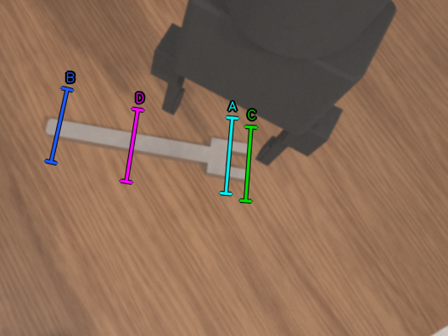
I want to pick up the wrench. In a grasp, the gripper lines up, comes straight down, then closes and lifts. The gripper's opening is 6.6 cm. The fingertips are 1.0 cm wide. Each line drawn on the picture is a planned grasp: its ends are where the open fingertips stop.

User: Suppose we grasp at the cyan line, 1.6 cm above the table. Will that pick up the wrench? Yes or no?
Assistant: No
